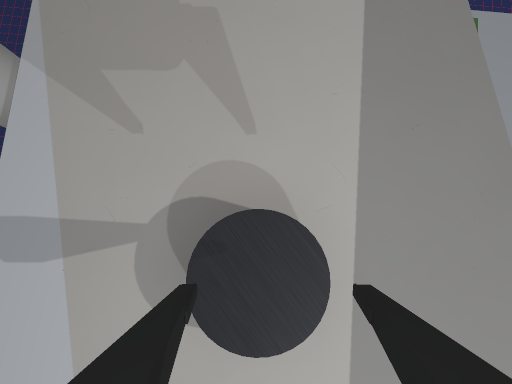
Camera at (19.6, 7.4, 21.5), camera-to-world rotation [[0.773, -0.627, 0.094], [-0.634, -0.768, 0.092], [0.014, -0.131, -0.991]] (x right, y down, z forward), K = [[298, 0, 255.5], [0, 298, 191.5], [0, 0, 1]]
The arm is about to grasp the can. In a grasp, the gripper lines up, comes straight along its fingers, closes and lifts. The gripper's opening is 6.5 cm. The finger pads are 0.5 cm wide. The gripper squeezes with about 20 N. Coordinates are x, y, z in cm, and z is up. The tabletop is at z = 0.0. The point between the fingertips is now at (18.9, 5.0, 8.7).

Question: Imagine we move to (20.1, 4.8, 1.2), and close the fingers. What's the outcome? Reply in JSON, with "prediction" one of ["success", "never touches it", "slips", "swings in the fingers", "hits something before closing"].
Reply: {"prediction": "hits something before closing"}
